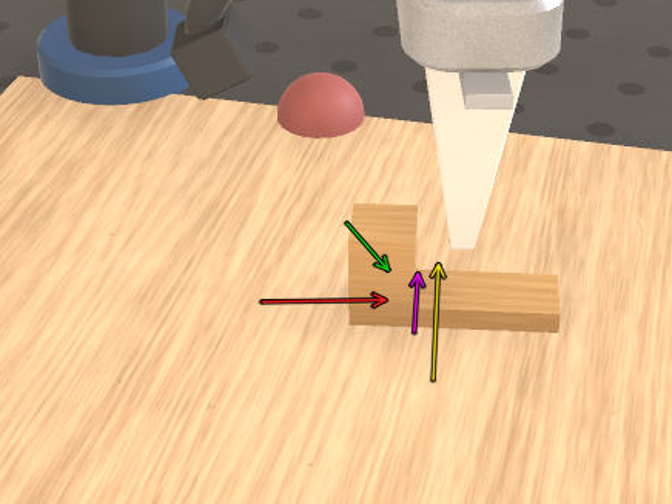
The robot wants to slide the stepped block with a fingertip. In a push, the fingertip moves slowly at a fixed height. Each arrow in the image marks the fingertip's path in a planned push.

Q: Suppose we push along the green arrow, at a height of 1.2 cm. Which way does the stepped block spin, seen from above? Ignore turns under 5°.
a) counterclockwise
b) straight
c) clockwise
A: a
